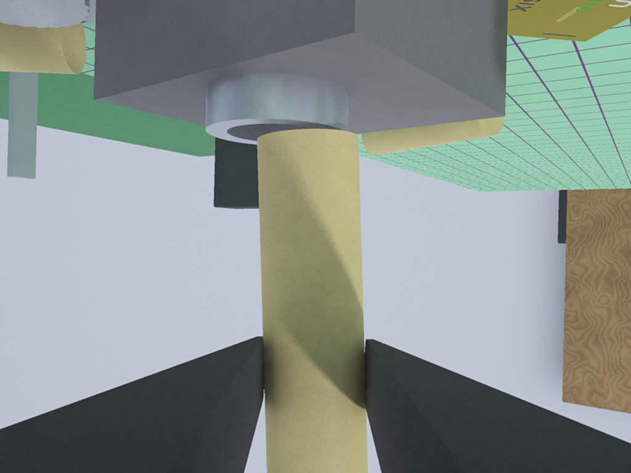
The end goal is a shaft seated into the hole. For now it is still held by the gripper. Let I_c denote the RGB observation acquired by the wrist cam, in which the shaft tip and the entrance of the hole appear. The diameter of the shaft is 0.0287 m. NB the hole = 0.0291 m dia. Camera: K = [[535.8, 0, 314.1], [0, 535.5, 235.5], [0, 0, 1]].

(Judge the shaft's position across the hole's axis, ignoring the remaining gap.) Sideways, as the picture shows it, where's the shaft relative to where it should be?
Too far right

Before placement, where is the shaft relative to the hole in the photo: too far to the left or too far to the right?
It's too far to the right.

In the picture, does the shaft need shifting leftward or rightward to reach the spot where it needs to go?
It needs shifting leftward.

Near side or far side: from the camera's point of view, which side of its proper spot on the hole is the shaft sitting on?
Near side

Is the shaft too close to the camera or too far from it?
Too close

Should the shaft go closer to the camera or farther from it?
Farther

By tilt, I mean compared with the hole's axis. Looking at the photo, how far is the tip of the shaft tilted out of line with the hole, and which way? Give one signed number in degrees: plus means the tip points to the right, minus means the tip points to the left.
-3°
